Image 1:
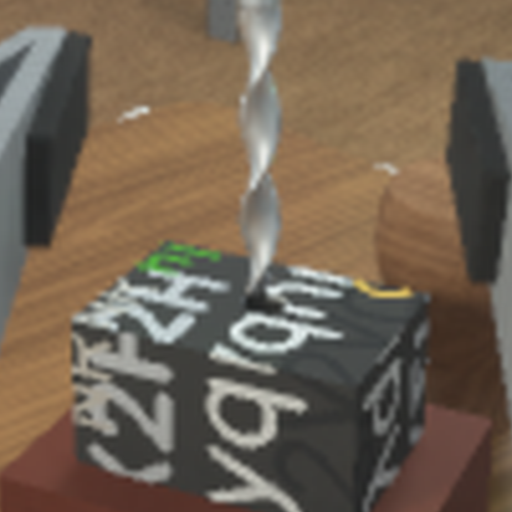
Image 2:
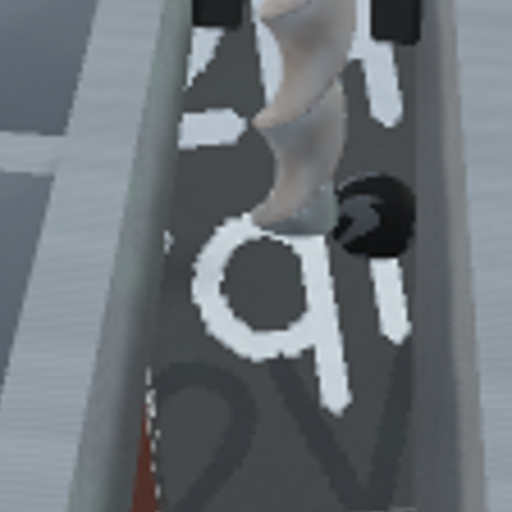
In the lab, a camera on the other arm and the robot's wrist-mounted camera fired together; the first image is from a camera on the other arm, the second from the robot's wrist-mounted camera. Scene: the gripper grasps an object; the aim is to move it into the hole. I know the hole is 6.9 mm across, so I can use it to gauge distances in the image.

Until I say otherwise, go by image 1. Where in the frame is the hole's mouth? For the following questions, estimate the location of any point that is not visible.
(264, 303)
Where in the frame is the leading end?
(259, 287)
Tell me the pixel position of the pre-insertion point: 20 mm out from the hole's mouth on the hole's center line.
(264, 179)
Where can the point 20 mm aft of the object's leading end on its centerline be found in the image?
(259, 158)
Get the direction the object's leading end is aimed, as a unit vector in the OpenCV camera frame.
[0.02, 0.95, 0.30]
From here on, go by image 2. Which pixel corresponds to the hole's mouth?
(374, 216)
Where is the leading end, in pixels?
(293, 219)
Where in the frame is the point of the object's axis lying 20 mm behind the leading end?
(301, 92)
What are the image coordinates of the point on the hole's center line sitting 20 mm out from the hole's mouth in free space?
(391, 94)
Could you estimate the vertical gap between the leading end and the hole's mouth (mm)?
6.0 mm
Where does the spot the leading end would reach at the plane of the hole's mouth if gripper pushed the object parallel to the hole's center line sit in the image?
(290, 253)
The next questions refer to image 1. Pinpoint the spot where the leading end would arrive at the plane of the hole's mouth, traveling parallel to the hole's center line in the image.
(259, 324)
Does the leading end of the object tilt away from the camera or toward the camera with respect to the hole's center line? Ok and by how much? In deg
0 degrees
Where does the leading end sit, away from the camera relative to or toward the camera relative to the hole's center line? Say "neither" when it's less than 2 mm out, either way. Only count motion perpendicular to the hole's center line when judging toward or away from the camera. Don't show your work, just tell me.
toward
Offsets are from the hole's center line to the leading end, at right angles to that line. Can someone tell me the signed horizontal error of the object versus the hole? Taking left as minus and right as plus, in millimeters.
-0.7 mm
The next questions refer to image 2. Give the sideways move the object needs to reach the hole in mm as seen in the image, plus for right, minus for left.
+5.7 mm
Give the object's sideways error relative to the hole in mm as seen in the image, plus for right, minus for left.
-5.7 mm
